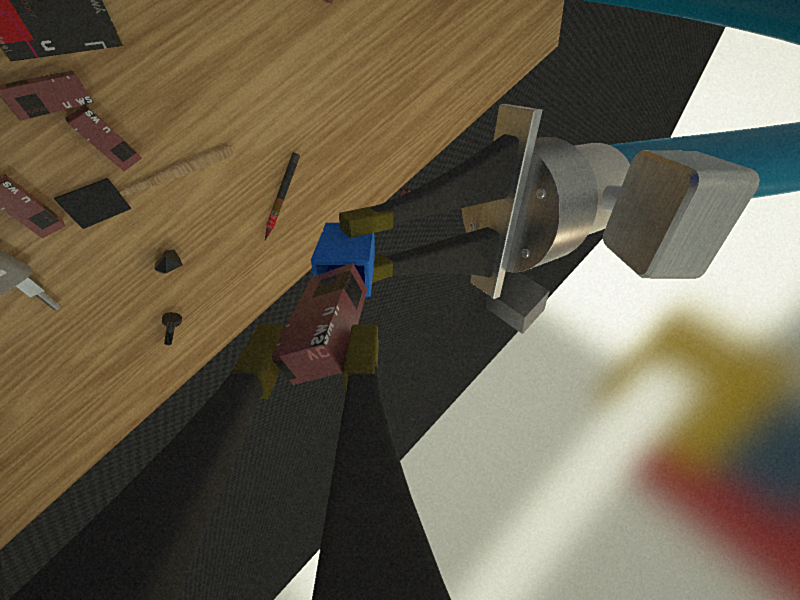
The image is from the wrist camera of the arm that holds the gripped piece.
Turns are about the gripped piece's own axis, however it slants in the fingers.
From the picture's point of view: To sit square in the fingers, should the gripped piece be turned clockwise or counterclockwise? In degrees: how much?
clockwise, 23°
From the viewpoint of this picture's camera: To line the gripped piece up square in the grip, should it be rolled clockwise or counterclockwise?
clockwise
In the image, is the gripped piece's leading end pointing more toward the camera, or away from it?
away
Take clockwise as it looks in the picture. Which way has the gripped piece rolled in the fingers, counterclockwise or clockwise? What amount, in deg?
counterclockwise, 23°
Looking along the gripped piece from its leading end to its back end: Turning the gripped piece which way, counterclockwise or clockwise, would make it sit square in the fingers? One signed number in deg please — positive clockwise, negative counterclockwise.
-23
